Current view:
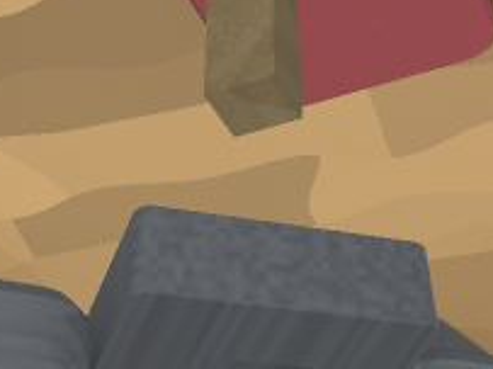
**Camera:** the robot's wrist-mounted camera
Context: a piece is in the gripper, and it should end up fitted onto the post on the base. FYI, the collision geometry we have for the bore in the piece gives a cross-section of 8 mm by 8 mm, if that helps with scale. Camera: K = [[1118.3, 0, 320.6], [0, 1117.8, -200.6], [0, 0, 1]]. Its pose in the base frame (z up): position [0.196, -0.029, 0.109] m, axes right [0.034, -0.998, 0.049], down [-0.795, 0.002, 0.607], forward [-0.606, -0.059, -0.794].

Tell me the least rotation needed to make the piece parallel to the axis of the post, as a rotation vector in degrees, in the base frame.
[-2, -1, 0]
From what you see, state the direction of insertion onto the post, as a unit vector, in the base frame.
[0.00, 0.00, -1.00]
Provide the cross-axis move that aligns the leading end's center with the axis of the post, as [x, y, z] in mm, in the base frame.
[-2.6, -1.0, 0.0]
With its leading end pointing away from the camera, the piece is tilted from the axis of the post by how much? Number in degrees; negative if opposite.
1
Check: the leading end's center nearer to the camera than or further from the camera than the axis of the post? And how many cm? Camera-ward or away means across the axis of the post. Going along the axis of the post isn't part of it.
0.26 cm nearer
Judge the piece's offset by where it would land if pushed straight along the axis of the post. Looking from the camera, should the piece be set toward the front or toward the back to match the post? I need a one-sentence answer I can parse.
It should be set toward the back.
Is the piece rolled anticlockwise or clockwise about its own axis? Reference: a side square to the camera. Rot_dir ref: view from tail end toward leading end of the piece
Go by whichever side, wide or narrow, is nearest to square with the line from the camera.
clockwise
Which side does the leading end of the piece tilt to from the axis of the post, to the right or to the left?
left
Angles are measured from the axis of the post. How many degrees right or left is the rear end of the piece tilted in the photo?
2° right.
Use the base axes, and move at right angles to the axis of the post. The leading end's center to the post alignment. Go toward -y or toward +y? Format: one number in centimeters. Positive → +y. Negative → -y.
-0.10
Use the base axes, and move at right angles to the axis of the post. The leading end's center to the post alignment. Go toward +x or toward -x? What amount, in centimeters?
0.26 cm -x
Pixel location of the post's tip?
x=253, y=106
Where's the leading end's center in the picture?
x=241, y=303
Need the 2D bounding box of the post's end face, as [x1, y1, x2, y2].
[203, 74, 302, 137]
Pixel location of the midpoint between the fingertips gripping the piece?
x=241, y=337
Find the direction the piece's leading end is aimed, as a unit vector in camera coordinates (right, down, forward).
[-0.08, -0.59, 0.80]
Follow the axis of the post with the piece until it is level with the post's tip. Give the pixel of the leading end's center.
x=243, y=89
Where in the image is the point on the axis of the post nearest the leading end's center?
x=253, y=320
